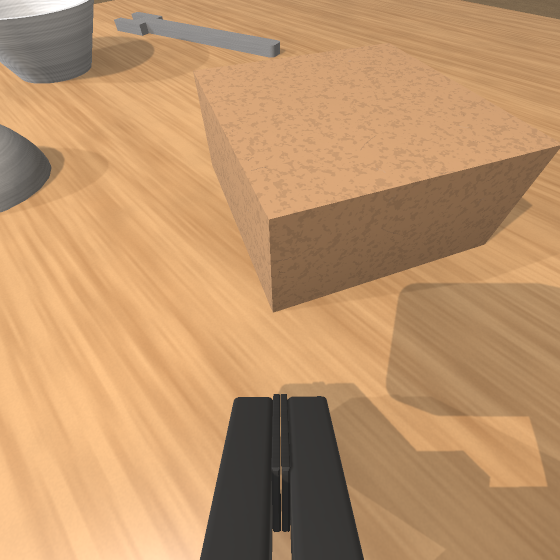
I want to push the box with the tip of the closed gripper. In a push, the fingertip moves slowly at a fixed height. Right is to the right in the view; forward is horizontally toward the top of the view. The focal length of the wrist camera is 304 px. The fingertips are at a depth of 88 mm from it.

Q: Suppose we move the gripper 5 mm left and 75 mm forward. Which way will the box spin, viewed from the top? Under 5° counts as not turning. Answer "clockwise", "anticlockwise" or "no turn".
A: clockwise

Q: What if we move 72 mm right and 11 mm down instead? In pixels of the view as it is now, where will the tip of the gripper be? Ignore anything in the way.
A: (505, 427)

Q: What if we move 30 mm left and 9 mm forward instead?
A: (182, 388)

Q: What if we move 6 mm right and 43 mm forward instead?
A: (296, 294)
